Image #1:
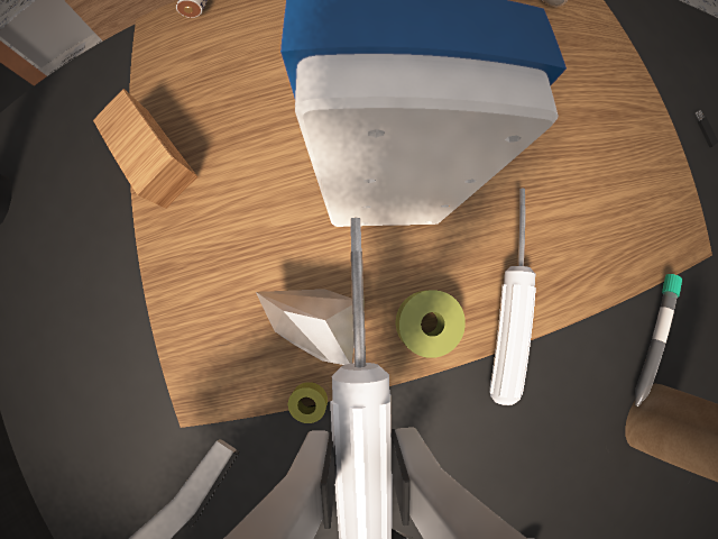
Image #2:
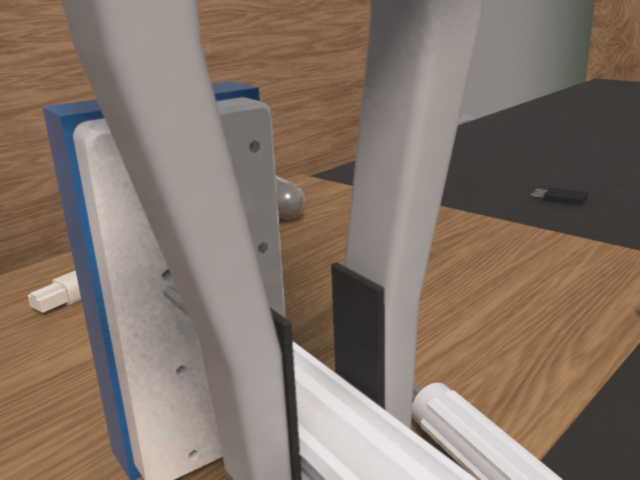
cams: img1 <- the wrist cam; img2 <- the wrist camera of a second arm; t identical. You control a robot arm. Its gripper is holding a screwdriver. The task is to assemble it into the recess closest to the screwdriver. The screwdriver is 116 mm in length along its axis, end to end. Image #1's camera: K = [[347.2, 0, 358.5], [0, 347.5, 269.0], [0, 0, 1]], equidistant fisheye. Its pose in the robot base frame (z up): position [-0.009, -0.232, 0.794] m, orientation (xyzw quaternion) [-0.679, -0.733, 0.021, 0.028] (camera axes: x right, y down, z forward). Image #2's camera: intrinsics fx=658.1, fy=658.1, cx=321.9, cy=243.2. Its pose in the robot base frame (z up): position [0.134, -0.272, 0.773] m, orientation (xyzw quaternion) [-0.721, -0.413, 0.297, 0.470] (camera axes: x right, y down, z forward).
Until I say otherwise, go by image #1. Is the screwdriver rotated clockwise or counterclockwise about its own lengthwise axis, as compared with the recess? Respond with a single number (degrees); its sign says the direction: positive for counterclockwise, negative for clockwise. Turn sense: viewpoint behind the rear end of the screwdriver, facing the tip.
0
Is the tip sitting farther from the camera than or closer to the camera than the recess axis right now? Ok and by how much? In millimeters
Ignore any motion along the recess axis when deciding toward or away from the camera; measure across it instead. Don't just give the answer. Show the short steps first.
Image #1: tip at (355, 218), recess at (369, 180)
Image #2: tip at (168, 290), recess at (168, 275)
Let g be the gap along the axis, d the offset away from image #1's camera, and s the offset to the right in image #1
s ≈ -4.8 mm
In image #1 it looks 11.0 mm out along the axis: 0.95 g + 0.32 d + 0.01 s = 11.0
In image #2 it looks 3.1 mm across the axis (down is positive): 0.57 d - 0.82 s = 3.1
Solving: g = 12.1 mm, d = -1.5 mm
Final answer: closer, 1.5 mm
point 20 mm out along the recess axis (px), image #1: (372, 245)
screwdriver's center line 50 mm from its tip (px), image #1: (360, 387)
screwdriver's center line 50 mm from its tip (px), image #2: (258, 370)
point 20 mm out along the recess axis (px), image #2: (197, 299)
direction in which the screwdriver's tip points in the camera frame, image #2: [-0.57, -0.29, 0.77]
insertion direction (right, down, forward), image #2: [-0.57, -0.29, 0.77]
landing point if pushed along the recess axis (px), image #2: (151, 276)
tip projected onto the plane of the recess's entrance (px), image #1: (354, 179)
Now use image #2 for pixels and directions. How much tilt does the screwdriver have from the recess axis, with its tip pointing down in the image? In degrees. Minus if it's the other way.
0
